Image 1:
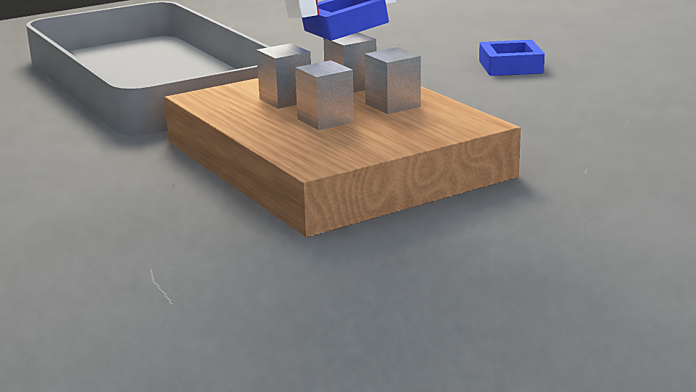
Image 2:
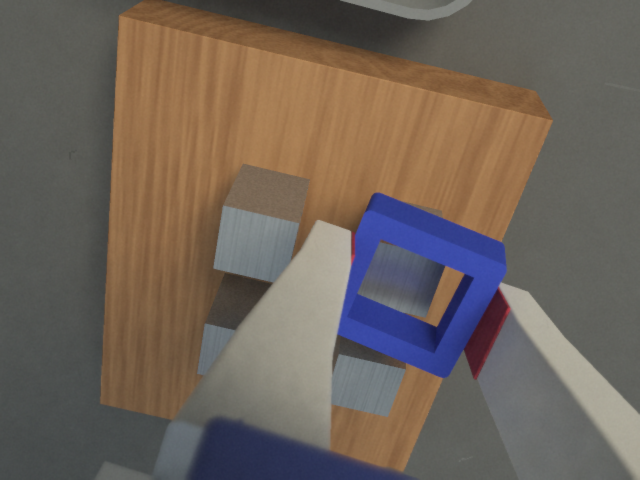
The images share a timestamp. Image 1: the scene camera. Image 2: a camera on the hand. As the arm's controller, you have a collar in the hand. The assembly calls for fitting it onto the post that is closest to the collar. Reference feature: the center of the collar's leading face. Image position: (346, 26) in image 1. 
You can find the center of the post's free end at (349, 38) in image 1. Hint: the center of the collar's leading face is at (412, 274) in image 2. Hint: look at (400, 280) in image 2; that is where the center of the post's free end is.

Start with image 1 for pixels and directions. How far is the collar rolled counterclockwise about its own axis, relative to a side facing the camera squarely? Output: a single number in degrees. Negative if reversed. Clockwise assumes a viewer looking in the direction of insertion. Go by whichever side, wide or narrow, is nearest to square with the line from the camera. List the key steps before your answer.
Across its leading end, its midline runs from (316, 35) to (375, 17)
Square to the camera, that would run from (313, 33) to (378, 20)
So it's rolled about 23° counterclockwise
=> +23

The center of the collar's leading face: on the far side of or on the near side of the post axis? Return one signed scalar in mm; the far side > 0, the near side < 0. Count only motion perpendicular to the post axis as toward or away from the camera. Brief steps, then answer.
Image 1: leading end at (346, 26), post at (349, 38)
Image 2: leading end at (412, 274), post at (400, 280)
Let g be the gap along the axis, d the offset away from image 1's camera, and s the offset to the right in image 1
s ≈ -1.6 mm
In image 1 it looks 6.0 mm out along the axis: 0.97 g + 0.26 d = 6.0
In image 2 it looks 3.1 mm across the axis (right is positive): 0.75 d + 0.66 s = 3.1
Solving: g = 4.7 mm, d = 5.5 mm
=> +5.5

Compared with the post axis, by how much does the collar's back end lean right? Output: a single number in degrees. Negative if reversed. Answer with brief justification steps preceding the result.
Leading end at (346, 26)
10 mm back along its center line: (342, 7)
If it were straight, that would be at (345, 7)
The difference has a component of 3.2 px left
At about 1.96 px/mm, that's 3.2 / 1.96 = 1.6 mm
Its back end leans asin(1.6 / 10) = 9° that way, so its leading end points right
=> -9

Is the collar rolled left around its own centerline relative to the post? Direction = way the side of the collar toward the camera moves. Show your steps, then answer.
Across its leading end, its midline runs from (316, 35) to (375, 17)
Matched to the post, that would run from (318, 36) to (373, 17)
So it's rolled about 6° left
=> Yes
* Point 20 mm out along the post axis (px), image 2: (401, 328)
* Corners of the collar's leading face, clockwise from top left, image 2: (374, 189), (507, 243), (448, 352), (327, 301)
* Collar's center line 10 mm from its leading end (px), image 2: (409, 293)
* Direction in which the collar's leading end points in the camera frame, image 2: [0.21, -0.41, 0.89]
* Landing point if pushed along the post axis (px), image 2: (412, 264)
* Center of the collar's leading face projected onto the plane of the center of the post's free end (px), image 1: (346, 35)

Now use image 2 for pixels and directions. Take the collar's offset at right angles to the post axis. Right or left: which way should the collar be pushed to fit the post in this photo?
It should be pushed to the left.

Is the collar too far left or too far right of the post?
right
